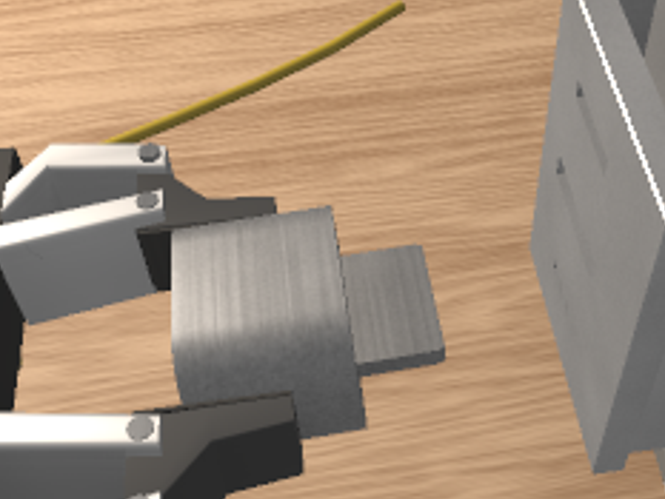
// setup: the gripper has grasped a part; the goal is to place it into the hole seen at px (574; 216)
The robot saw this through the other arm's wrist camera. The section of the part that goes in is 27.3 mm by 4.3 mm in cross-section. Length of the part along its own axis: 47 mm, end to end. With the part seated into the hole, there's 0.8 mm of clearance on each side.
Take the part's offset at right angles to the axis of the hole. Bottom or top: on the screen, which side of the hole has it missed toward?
bottom
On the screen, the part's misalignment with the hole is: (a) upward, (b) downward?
(b) downward
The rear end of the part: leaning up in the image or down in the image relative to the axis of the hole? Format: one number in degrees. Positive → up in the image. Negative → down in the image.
-2
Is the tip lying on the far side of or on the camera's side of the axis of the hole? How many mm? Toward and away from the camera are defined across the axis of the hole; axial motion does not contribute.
Unclear from this view: probably between 2 mm to the camera's side and 8 mm to the far side. I'd look again from closer, or from another side.
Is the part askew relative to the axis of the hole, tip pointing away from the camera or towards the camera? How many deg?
Towards, 2°
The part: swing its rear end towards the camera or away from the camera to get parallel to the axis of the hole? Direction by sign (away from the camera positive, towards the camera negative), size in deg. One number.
-2
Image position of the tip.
(433, 300)
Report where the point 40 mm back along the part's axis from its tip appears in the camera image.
(229, 334)
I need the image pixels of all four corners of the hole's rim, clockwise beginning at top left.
(559, 154), (595, 264), (591, 283), (556, 173)
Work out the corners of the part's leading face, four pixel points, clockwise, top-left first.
(422, 245), (445, 346), (446, 359), (423, 259)
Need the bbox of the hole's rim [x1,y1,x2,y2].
[556, 154, 595, 283]
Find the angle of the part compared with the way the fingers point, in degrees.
3°
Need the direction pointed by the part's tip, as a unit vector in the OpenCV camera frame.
[0.98, -0.16, 0.07]
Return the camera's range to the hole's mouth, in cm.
20.5 cm
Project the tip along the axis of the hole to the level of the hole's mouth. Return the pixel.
(583, 281)
